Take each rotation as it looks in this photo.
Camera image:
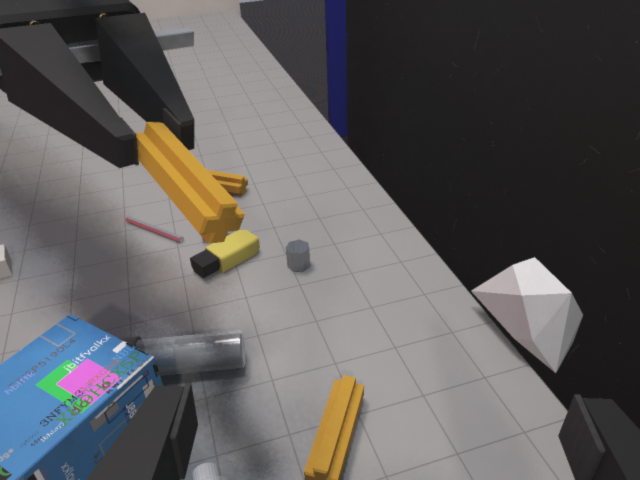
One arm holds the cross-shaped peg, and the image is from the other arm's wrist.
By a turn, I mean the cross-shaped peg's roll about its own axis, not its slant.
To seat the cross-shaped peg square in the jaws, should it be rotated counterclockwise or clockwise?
counterclockwise
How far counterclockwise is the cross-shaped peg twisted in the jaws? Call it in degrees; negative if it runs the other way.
-17
